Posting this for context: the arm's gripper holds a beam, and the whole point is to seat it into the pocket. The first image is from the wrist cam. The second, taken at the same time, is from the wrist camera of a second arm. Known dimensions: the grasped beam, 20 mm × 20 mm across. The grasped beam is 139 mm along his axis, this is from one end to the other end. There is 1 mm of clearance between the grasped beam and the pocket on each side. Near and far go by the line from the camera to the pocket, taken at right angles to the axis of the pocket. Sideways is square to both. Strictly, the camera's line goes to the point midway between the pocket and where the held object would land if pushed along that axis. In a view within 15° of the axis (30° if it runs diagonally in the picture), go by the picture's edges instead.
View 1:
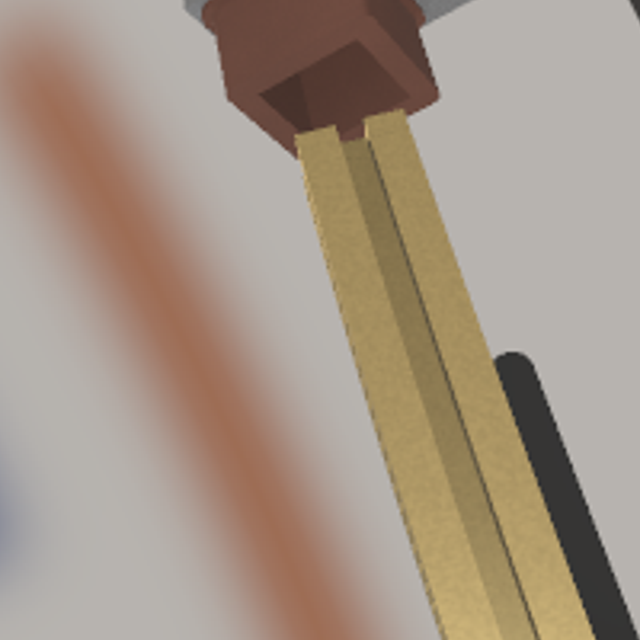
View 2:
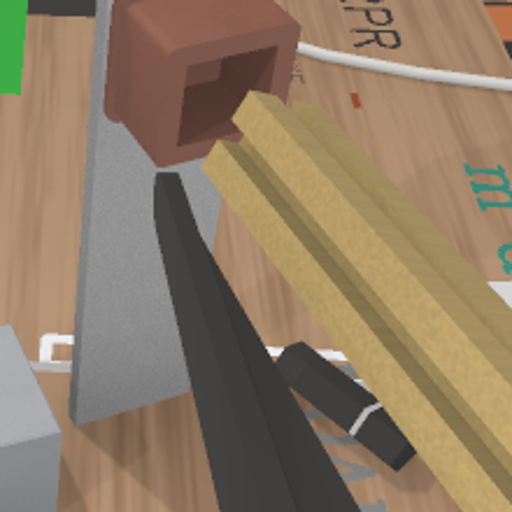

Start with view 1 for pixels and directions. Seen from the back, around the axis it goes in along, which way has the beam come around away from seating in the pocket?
Clockwise
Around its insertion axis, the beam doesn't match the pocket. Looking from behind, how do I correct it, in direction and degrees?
Counter-clockwise by 25°
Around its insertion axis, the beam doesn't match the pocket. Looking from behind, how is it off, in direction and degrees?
Clockwise by 25°
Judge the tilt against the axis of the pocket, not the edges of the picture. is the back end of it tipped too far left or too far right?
right
